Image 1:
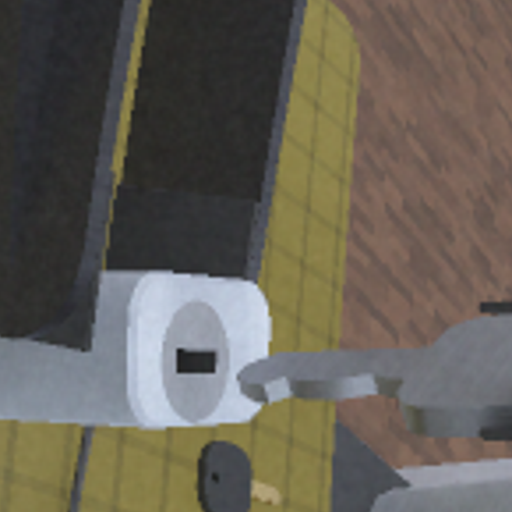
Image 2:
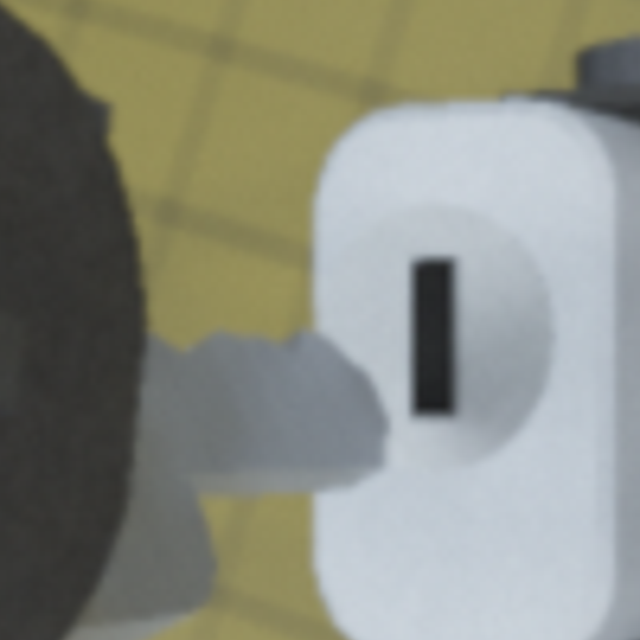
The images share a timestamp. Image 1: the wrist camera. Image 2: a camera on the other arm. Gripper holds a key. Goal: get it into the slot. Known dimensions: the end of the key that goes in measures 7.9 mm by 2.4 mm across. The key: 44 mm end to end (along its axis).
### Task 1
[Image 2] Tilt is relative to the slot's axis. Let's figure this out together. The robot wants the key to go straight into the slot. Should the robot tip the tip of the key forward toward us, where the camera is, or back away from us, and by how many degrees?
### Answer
Forward toward us, 3 degrees.

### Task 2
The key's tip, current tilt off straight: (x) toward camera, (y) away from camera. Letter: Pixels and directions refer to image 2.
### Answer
y

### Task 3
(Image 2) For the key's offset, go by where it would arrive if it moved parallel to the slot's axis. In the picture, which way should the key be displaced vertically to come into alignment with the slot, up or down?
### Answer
Up

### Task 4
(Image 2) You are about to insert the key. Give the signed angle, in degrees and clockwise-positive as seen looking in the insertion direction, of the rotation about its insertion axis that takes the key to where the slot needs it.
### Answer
+28°

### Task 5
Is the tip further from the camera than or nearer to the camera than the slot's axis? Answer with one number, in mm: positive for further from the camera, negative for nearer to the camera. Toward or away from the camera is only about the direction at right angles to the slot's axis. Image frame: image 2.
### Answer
1.9

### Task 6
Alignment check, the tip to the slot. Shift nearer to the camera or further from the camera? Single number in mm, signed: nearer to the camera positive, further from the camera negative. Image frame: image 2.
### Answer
1.9
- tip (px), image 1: (243, 379)
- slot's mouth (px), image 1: (196, 361)
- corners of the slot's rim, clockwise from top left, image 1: (175, 349), (216, 349), (215, 373), (175, 374)
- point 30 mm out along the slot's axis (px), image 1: (433, 368)
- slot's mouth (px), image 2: (432, 337)
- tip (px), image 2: (360, 407)
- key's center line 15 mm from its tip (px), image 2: (213, 404)
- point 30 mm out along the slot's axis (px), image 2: (94, 325)
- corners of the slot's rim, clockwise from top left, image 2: (408, 257), (456, 256), (456, 418), (408, 417)
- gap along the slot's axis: 4.2 mm
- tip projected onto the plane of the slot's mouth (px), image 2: (399, 407)
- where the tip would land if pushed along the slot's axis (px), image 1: (213, 378)
